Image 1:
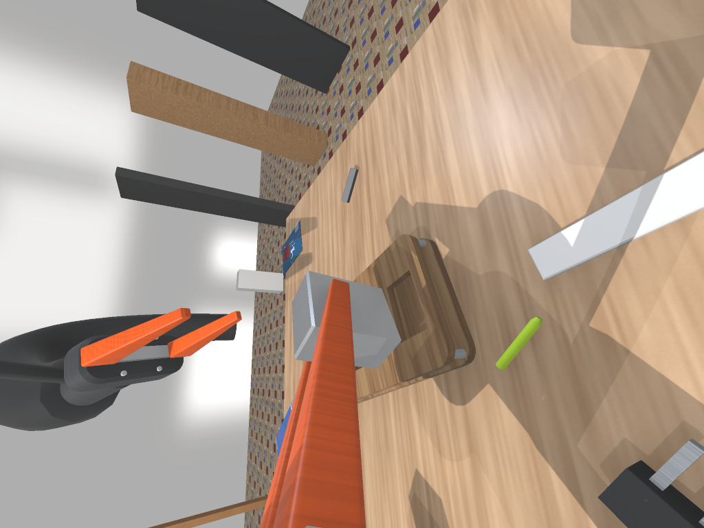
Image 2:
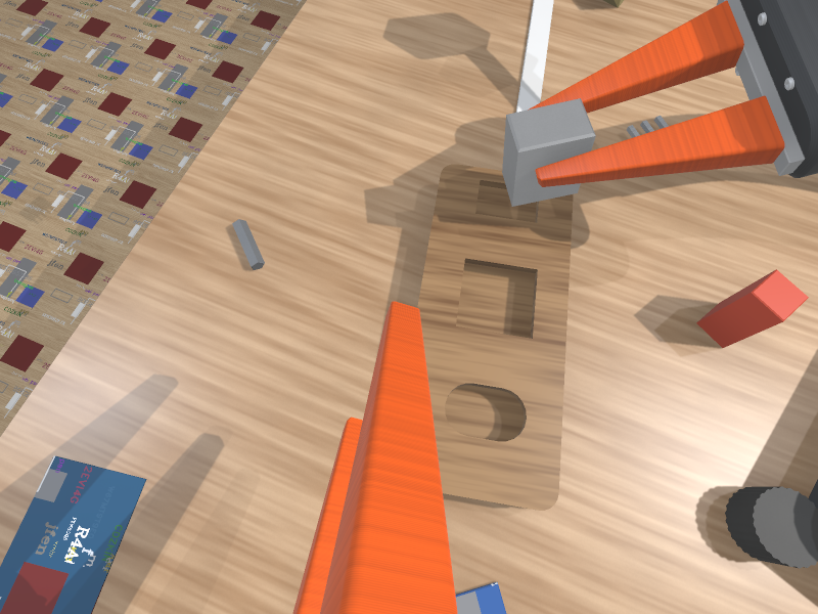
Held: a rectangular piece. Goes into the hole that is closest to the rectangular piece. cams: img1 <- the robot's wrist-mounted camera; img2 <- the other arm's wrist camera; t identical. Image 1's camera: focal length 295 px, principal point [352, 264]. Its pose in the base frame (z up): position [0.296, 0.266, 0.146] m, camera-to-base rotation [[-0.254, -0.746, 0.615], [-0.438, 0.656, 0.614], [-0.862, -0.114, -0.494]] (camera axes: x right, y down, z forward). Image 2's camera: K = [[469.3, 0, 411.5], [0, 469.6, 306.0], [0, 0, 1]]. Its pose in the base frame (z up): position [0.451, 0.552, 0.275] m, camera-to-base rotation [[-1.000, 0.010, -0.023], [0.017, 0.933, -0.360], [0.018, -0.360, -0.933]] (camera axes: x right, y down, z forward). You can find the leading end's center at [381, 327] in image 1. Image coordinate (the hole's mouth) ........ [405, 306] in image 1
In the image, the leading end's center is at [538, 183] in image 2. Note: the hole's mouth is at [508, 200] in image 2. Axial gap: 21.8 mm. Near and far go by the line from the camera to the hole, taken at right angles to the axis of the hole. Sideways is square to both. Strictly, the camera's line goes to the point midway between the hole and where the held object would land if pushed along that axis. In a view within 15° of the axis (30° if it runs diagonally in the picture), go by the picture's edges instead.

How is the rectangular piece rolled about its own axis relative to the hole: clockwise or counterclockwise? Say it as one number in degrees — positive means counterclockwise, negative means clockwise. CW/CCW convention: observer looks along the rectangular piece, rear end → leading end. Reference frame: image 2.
18.4
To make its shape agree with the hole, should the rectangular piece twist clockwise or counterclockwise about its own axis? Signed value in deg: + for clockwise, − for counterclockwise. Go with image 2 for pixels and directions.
18.4
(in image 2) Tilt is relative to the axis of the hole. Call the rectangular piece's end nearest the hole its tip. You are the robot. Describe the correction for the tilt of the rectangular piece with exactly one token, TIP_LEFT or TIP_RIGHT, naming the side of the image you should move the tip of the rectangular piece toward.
TIP_LEFT
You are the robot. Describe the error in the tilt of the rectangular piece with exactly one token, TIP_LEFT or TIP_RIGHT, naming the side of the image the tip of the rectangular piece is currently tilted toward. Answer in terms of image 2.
TIP_RIGHT
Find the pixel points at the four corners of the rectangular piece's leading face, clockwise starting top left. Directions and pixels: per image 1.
[382, 291], [401, 340], [379, 365], [365, 316]
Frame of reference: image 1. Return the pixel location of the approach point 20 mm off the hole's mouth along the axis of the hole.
[379, 304]
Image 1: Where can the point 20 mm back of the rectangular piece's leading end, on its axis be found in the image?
[350, 321]
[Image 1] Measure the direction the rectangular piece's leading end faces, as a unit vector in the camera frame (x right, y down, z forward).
[0.88, 0.24, 0.41]
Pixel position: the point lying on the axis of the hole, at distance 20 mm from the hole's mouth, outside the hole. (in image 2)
[515, 181]
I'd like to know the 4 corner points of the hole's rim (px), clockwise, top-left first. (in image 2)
[480, 179], [539, 188], [537, 222], [475, 213]
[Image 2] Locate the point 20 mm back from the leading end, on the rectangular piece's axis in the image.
[543, 161]
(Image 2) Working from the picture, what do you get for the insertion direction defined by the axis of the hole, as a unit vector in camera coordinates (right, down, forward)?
[-0.02, 0.36, 0.93]
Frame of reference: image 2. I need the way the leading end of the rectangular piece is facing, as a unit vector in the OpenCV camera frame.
[0.13, 0.38, 0.92]
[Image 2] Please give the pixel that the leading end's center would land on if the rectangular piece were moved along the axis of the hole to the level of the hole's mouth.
[529, 204]
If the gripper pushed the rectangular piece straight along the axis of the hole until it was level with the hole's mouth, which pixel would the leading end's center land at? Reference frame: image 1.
[410, 327]
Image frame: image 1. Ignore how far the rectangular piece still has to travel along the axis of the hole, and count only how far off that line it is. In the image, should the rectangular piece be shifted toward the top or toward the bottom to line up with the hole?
Toward the top
